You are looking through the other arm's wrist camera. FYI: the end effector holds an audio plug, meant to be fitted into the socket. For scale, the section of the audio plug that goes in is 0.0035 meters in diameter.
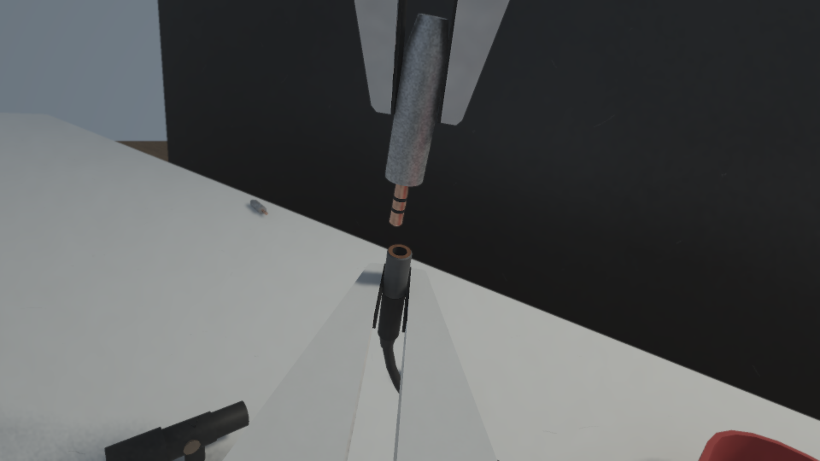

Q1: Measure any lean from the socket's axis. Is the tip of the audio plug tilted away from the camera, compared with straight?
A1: No
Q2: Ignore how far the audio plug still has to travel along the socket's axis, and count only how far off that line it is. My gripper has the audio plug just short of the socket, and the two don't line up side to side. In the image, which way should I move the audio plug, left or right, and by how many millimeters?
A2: Right, 2.2 mm
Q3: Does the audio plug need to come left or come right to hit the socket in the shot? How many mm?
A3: Right, 2.2 mm
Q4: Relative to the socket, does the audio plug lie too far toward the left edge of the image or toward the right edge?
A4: It lies too far toward the left edge.
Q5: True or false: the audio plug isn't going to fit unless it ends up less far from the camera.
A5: True
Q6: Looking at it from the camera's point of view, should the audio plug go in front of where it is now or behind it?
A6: front
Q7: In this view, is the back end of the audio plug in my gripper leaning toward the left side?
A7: No
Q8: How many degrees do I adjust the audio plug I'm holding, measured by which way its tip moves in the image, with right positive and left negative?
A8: 3°
